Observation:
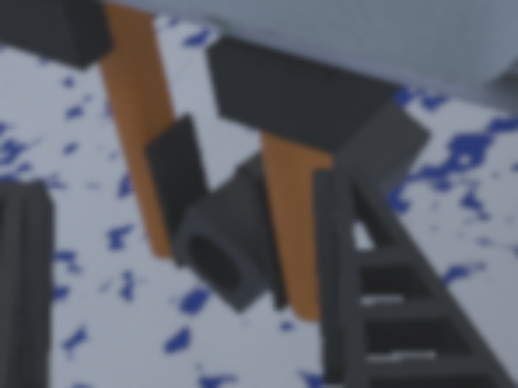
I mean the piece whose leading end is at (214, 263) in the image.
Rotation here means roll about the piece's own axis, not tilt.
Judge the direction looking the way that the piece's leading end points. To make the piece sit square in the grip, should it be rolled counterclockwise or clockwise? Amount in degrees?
clockwise, 28 degrees
